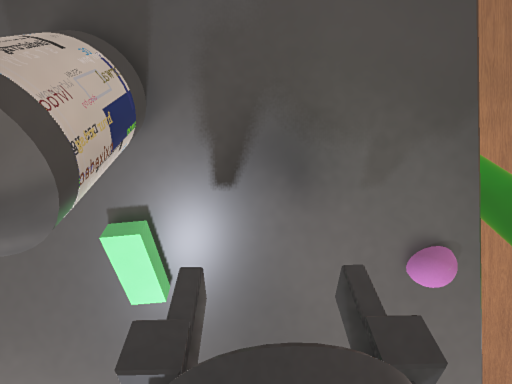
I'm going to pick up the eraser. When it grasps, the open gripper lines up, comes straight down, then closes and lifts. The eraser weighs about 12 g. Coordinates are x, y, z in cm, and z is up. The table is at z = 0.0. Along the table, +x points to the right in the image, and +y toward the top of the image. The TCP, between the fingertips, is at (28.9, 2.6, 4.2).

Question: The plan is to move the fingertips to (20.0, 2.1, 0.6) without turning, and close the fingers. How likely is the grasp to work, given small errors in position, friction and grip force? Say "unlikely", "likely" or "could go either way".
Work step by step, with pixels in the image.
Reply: Open fingertips: (55, 242) and (165, 241)
Their height above the table: 0.6 cm
Way in: clear.
The fingers overlap it by 0.7 cm from their tips.
Width at the pads: 2.6 cm
Once gripped, the pads press on it head-on.
Weight: about 12 g
Center of mass: (138, 264), 1.9 cm horizontally from the middle of where it's gripped
The pads can hold that.
Answer: likely

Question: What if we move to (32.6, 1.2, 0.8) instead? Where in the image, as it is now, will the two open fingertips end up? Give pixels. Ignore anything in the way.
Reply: (277, 252) and (381, 251)

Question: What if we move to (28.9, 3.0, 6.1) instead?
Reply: (198, 314) and (351, 311)

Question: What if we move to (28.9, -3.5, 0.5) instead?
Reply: (219, 302) and (310, 301)

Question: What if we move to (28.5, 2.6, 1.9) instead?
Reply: (202, 249) and (318, 248)
